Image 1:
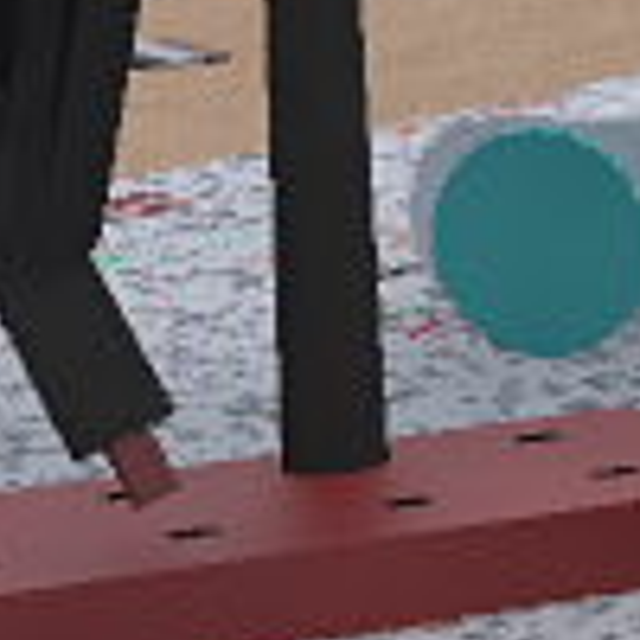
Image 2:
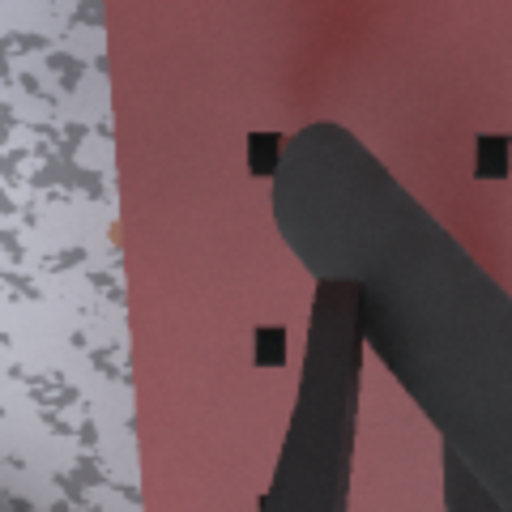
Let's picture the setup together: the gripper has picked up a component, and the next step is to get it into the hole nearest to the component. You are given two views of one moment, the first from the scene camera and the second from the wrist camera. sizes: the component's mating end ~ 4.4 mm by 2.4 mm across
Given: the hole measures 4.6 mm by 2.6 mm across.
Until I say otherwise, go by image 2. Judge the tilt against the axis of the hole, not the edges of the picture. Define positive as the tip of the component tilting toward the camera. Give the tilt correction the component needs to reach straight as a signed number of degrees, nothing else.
21

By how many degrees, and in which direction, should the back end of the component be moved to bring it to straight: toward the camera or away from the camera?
21°, away from the camera

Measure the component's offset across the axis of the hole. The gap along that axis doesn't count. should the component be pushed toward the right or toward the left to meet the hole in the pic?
toward the left

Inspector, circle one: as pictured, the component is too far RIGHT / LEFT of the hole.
Right

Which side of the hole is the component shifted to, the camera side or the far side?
The camera side, 2.5 mm.

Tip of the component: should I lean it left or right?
Right.
